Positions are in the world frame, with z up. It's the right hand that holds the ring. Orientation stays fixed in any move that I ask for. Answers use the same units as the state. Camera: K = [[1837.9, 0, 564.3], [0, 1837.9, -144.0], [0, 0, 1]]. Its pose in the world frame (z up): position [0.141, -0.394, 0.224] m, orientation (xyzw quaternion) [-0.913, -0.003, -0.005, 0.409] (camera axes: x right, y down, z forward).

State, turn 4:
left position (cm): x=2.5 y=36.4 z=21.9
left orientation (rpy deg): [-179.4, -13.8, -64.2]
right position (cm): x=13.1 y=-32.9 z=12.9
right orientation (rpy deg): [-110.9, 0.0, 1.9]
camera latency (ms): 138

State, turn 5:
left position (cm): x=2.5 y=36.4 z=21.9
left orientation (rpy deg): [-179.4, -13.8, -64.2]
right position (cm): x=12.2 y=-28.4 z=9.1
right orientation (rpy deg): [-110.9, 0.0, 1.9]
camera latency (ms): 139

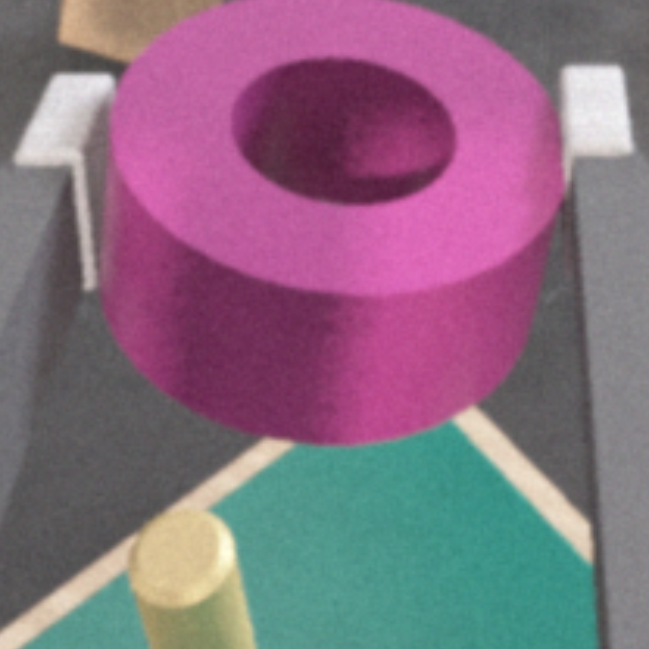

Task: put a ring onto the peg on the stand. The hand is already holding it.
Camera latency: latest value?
139 ms

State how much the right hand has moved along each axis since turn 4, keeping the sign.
x=-0.9 y=4.5 z=-3.8

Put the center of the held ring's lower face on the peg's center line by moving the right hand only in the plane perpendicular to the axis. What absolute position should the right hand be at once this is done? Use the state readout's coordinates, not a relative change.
x=10.7 y=-29.5 z=9.1
